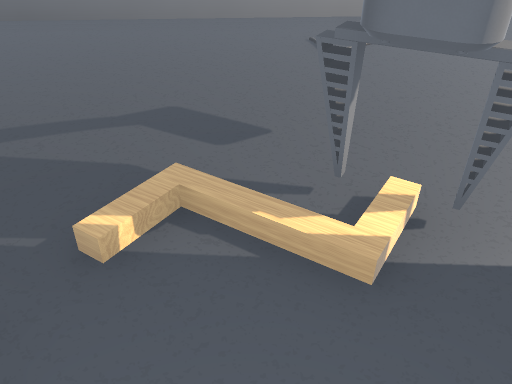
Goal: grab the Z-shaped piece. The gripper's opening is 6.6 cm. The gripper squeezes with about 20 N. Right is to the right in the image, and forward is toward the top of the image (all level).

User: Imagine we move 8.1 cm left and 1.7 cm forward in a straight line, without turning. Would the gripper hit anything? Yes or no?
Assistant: Yes
